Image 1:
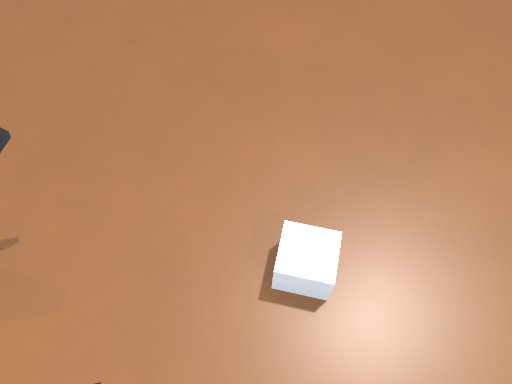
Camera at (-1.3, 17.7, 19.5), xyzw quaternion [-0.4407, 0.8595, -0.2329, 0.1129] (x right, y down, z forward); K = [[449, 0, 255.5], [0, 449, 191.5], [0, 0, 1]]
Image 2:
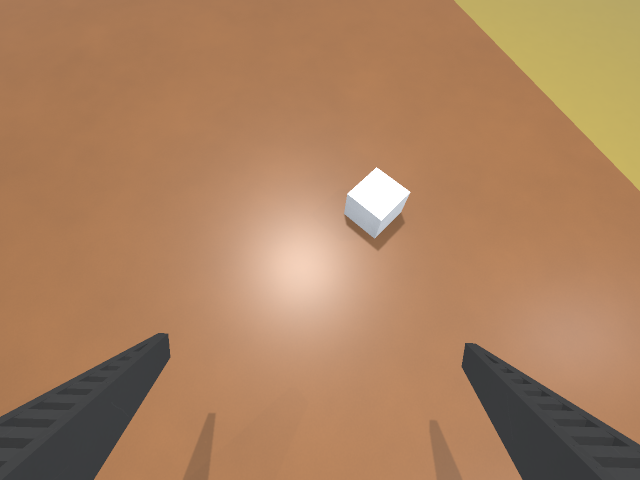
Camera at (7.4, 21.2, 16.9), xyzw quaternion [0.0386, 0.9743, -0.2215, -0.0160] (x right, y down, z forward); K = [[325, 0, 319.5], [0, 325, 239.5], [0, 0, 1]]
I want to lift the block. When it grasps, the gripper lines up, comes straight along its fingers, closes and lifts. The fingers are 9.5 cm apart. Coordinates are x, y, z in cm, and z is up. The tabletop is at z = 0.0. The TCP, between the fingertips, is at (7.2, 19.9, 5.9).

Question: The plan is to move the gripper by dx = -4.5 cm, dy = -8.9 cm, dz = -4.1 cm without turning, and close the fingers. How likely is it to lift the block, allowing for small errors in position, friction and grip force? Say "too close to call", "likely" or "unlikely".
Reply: too close to call

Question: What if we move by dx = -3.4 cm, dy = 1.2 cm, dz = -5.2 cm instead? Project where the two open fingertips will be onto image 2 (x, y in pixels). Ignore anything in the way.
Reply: (289, 381) and (497, 388)

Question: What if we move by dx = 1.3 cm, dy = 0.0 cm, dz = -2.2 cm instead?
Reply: (157, 356) and (406, 364)

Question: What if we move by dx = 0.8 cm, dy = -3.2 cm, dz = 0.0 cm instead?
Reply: (157, 257) and (418, 265)

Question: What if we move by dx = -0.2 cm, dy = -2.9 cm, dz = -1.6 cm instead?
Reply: (197, 276) and (432, 284)
